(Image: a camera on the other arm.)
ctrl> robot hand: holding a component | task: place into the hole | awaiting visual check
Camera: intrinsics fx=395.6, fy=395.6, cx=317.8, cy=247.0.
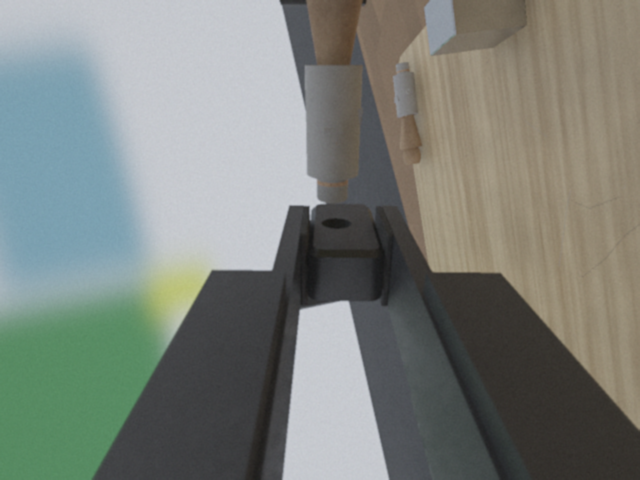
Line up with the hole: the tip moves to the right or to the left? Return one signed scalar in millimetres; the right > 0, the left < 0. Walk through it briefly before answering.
Tip at [332, 198], hole at [336, 223]
Gap along the axis ≈ 10.0 mm
Pushed straight in, it lands at [331, 228]
Its miss has a component of 4.9 px to the left
Scale that way ≈ 3.07 px/mm
Offset = 4.9 / 3.07 = 1.6 mm
So: 1.6
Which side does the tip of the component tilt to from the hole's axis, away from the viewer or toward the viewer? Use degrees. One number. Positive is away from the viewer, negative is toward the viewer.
1
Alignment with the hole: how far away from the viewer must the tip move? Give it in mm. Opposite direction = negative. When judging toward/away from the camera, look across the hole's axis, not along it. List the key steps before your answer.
Tip at [332, 198], hole at [336, 223]
Gap along the axis ≈ 10.0 mm
Pushed straight in, it lands at [331, 228]
Its miss has a component of 5.4 px toward the viewer
Scale that way ≈ 1.09 px/mm
Offset = 5.4 / 1.09 = 5.0 mm
So: 5.0
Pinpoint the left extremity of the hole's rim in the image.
[321, 223]
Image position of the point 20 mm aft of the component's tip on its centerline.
[332, 132]
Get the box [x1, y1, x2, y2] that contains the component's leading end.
[317, 194, 346, 203]
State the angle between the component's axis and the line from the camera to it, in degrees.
72 degrees
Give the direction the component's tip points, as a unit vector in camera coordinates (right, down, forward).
[0.00, 0.91, 0.43]
